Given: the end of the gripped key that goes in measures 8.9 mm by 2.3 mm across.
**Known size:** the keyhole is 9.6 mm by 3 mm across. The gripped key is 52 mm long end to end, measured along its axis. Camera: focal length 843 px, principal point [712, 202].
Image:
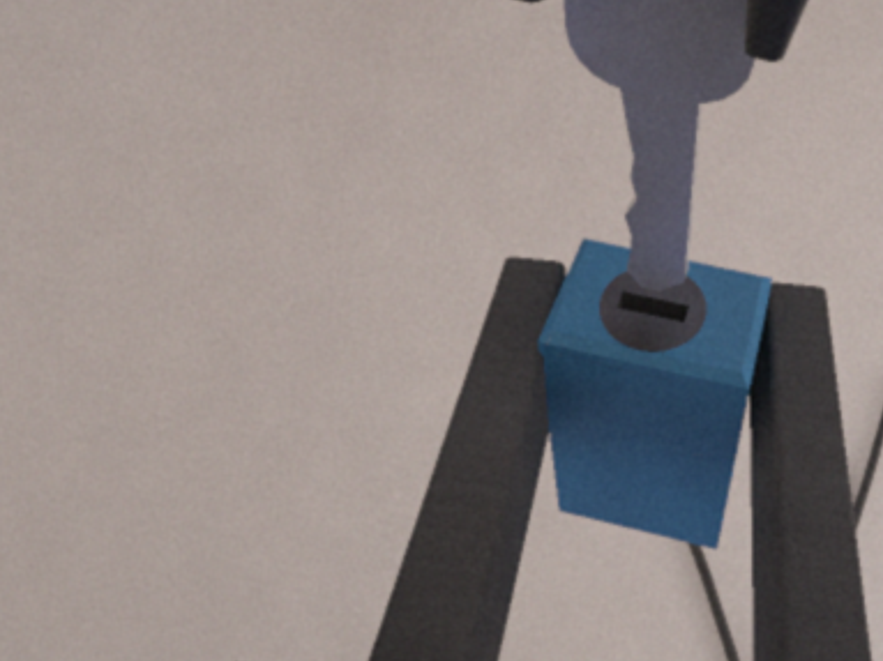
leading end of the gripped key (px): [652, 282]
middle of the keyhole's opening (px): [653, 306]
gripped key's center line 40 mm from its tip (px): [663, 32]
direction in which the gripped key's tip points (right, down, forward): [-0.08, 0.70, 0.71]
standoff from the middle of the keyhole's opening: 5.3 mm
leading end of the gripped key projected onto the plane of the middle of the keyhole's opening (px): [651, 306]
